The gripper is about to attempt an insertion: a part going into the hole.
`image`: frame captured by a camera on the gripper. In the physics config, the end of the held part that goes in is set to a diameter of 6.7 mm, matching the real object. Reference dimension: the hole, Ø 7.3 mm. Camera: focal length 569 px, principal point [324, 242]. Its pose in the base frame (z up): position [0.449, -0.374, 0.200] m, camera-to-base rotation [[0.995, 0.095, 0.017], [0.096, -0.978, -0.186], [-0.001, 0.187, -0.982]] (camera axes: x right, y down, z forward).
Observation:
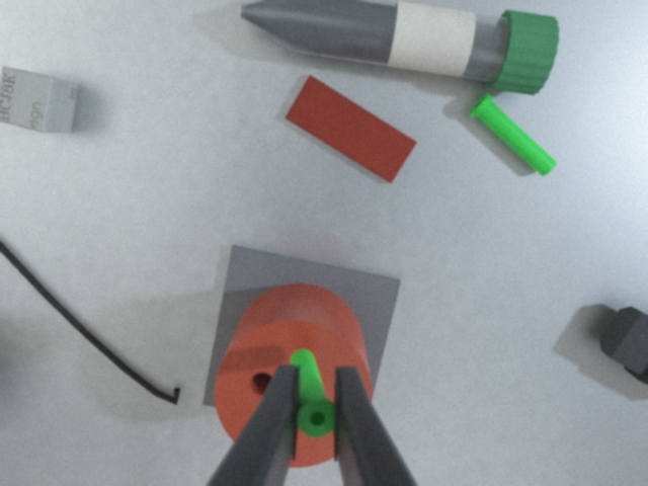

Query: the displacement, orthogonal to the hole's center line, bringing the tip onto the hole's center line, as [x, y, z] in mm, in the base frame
[-10.9, -11.1, 0.0]
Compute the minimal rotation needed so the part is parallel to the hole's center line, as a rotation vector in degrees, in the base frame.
[1, -8, 0]
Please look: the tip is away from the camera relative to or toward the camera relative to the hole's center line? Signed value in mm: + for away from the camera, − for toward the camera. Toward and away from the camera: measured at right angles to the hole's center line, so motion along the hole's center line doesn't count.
-12.0
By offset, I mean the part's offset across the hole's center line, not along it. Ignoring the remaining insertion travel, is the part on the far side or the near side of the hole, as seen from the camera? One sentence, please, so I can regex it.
It is on the near side.
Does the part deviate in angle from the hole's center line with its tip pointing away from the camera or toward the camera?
Away
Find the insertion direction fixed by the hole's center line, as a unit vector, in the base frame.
[0.00, 0.00, -1.00]
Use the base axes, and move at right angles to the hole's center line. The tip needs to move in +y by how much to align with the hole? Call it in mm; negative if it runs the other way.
-11.1
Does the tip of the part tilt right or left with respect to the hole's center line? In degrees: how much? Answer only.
Left, 8°
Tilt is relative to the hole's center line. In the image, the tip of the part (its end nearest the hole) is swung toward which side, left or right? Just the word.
left
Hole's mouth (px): [262, 384]
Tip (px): [302, 360]
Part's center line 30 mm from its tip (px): [315, 411]
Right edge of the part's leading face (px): [314, 362]
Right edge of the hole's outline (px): [274, 386]
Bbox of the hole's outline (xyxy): [250, 372, 274, 395]
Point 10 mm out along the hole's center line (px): [258, 399]
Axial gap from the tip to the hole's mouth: 6.7 mm
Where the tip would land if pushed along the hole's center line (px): [303, 351]
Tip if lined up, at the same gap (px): [259, 394]
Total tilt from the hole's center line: 8°
